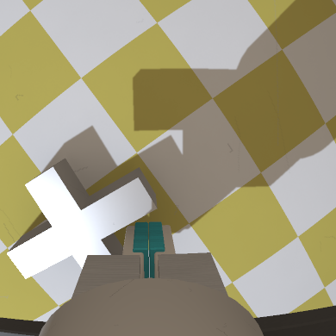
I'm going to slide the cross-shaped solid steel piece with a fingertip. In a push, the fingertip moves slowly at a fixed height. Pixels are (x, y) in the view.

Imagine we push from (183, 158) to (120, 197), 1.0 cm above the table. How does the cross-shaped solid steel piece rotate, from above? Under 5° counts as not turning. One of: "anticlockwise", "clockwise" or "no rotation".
no rotation
